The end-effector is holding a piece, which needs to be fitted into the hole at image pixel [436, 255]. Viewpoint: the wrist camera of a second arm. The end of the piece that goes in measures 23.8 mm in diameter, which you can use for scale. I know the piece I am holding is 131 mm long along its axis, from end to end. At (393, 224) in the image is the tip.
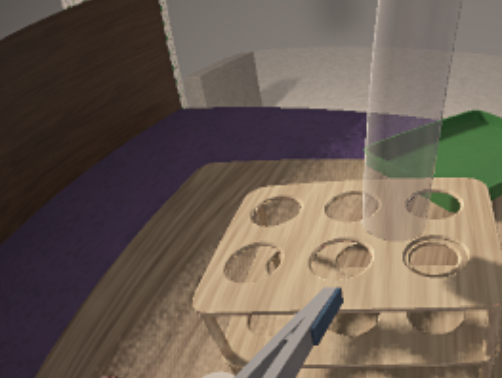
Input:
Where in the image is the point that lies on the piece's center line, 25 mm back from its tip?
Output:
(399, 164)

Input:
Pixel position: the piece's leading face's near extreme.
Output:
(393, 241)

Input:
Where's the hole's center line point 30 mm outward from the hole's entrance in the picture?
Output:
(436, 188)

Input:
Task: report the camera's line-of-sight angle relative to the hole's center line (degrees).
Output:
51

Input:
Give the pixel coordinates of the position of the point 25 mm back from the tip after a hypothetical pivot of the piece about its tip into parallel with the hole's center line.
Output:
(390, 164)

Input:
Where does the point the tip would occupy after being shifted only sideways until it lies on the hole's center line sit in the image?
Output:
(436, 227)

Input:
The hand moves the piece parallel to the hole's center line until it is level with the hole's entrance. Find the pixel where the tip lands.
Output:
(395, 251)

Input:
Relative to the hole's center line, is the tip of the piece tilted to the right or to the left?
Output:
left

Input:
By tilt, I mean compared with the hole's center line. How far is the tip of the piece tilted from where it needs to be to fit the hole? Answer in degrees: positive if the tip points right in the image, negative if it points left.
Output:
-7°

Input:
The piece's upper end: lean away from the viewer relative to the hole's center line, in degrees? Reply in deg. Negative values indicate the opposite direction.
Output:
0

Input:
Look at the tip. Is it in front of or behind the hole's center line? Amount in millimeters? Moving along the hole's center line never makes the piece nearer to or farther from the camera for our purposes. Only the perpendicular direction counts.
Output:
3.3 mm behind
